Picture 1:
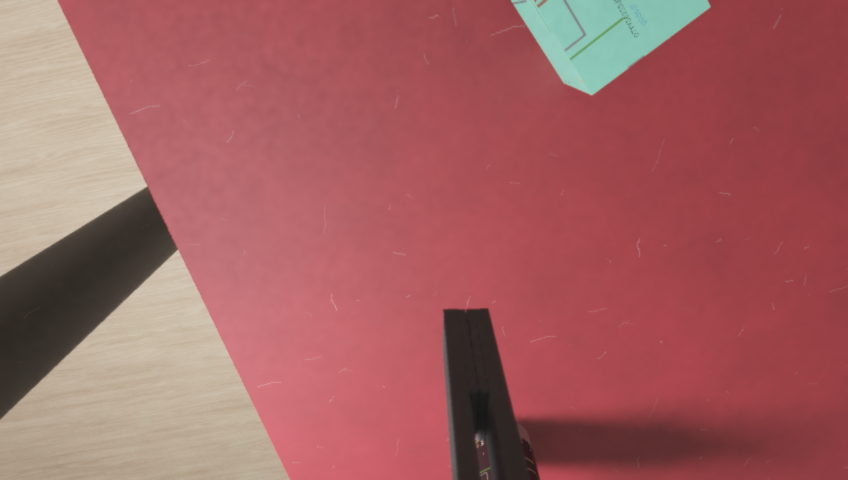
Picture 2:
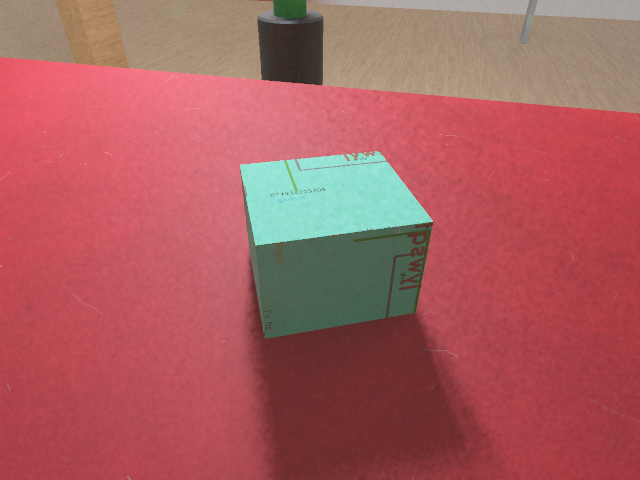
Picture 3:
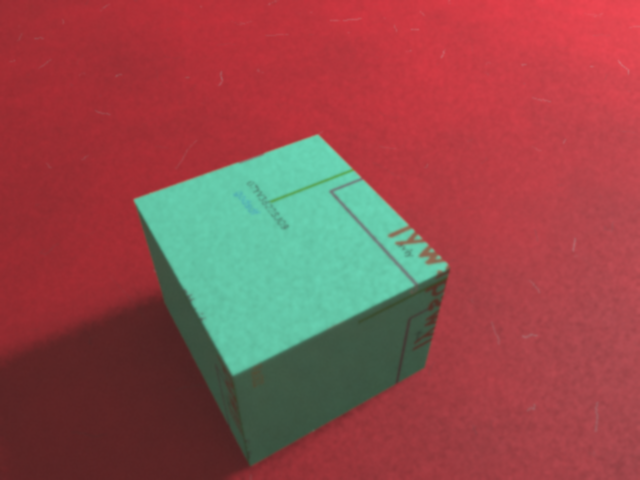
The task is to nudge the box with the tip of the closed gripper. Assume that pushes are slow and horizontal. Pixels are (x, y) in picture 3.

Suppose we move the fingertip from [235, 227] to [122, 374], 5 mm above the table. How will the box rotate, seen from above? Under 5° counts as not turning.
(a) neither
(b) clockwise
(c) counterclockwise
c
